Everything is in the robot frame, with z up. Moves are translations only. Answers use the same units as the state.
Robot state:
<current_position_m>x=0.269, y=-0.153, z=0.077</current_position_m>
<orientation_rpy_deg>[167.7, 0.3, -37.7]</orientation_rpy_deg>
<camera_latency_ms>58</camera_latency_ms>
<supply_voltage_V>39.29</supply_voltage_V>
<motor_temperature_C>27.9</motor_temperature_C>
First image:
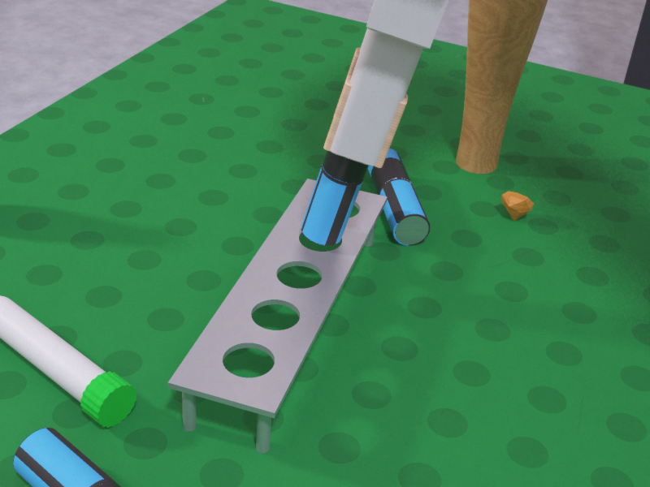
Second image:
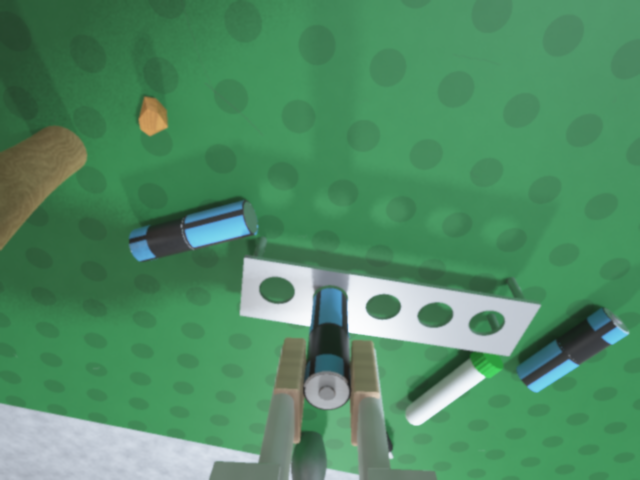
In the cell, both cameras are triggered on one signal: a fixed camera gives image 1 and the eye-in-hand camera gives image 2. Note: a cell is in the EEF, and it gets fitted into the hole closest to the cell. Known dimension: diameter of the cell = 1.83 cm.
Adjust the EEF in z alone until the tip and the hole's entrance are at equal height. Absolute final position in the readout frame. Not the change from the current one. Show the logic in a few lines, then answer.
Now at x=0.269, y=-0.153, z=0.077
Move by x=0.000, y=0.000, z=-0.003
x: 0.269 + 0.000 = 0.269
y: -0.153 + 0.000 = -0.153
z: 0.077 - 0.003 = 0.074
=> x=0.269, y=-0.153, z=0.074
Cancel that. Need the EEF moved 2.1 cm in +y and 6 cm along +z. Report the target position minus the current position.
x=0.000, y=0.021, z=0.060
